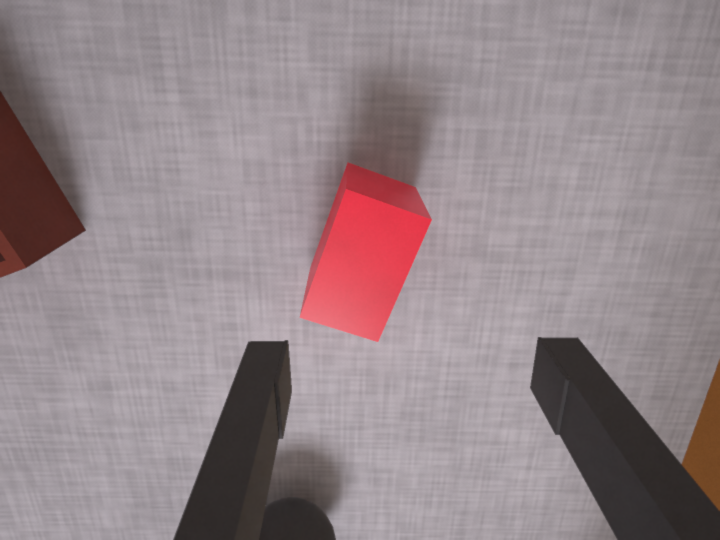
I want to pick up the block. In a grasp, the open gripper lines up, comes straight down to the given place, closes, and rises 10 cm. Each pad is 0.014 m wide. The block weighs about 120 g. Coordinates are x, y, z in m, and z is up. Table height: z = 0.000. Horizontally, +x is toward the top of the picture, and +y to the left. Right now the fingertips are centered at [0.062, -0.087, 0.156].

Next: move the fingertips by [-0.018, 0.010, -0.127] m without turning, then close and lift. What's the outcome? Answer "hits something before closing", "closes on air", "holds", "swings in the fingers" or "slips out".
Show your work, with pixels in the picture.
Open fingertips: [303, 248] and [420, 246]
Their height above the table: 0.029 m
Way in: clear.
The fingers overlap it by 0.029 m from their tips.
Width at the pads: 0.045 m
Once gripped, the pads press on it about 15° from head-on.
Weight: about 120 g
Center of mass: [362, 247], 0.000 m horizontally from the middle of where it's gripped
The pads can hold that.
Answer: holds
